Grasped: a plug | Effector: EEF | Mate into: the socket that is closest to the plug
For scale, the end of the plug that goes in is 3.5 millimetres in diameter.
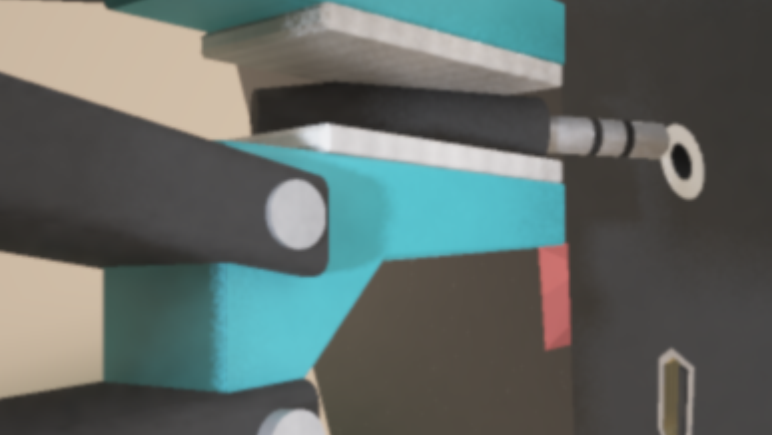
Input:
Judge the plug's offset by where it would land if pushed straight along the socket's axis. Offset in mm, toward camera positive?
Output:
4.4 mm
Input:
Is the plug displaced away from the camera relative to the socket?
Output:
No
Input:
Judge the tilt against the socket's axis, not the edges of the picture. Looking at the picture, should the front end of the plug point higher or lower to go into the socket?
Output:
higher
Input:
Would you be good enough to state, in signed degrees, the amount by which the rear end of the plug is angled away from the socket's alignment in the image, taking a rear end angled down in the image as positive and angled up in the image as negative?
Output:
-16°
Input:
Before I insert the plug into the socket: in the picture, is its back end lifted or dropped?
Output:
Lifted
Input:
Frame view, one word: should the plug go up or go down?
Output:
down
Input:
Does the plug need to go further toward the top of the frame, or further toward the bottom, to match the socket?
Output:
Further toward the bottom
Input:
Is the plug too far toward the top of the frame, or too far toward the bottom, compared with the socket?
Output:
Too far toward the top
